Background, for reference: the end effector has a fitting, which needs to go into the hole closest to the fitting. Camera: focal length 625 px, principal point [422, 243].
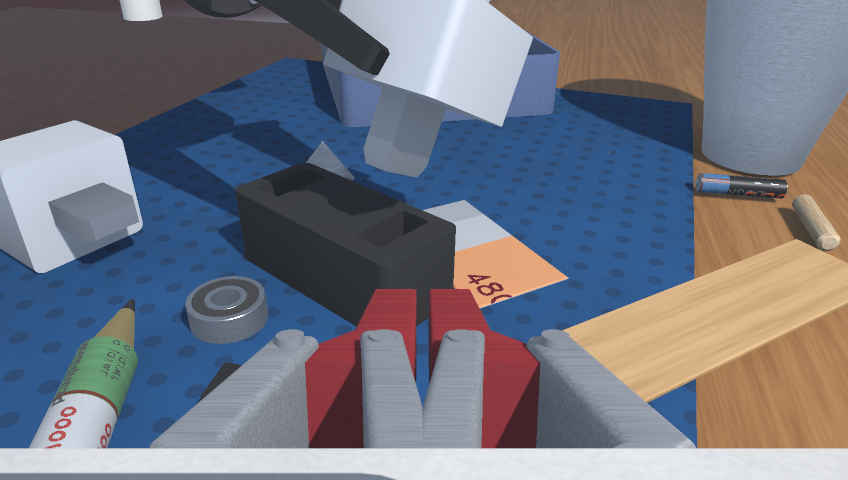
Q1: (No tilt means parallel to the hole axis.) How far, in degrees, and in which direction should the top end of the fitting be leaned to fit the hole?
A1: 19° to the left
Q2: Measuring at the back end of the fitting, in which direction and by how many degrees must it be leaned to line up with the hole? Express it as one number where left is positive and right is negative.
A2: +19°
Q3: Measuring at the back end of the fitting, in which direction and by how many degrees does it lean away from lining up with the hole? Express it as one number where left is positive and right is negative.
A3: -19°
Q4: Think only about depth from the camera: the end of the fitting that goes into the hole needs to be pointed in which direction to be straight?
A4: Away from the camera
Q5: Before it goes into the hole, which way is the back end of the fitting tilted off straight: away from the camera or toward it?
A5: The back end is tilted 19° away from the camera.
